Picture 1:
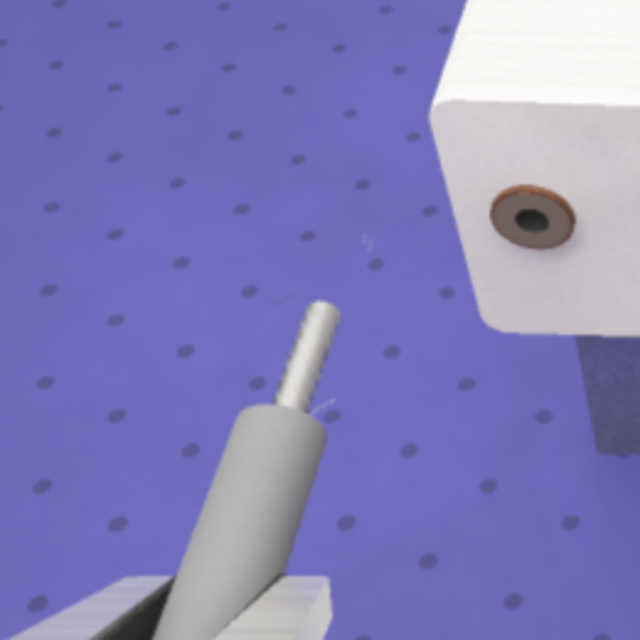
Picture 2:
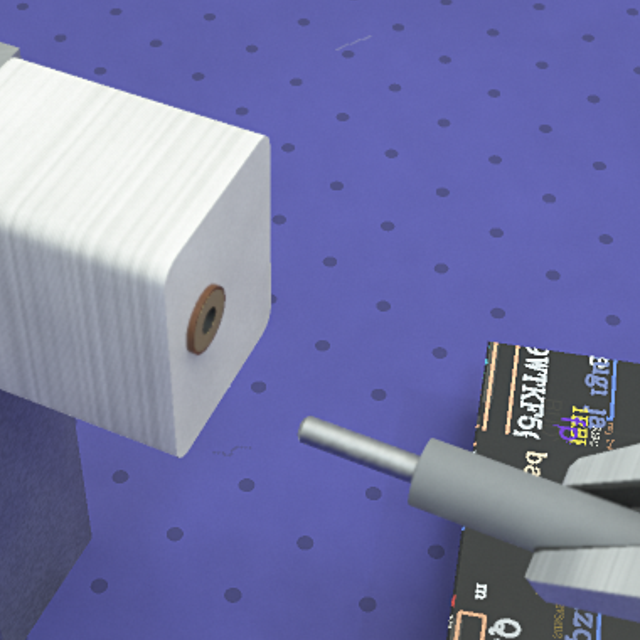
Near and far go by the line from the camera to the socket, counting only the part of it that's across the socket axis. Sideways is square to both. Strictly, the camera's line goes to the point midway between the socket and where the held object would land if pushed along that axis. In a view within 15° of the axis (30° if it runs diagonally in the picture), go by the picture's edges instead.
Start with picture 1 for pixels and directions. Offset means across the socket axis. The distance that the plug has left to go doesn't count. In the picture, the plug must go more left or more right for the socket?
More right

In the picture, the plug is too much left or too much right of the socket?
Too much left

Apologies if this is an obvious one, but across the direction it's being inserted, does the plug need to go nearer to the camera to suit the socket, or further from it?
further

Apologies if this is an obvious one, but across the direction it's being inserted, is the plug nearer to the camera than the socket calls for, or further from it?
nearer
